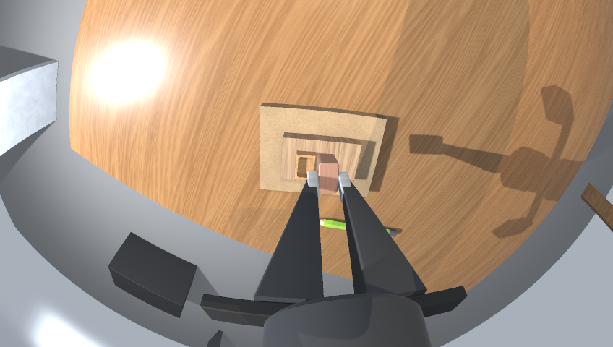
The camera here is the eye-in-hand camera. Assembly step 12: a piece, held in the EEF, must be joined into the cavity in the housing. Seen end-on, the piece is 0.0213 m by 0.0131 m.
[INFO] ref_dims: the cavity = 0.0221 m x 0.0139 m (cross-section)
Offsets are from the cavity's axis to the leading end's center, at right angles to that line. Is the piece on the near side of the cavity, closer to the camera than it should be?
Yes
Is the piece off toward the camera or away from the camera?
toward the camera
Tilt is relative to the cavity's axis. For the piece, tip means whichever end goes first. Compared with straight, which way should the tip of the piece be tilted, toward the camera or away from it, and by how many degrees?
Toward the camera, 9.9°
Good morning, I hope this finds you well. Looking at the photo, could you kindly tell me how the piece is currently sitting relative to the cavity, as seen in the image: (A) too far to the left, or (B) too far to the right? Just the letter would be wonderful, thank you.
B
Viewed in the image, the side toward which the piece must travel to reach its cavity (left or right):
Left
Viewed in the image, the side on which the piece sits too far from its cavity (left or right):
Right
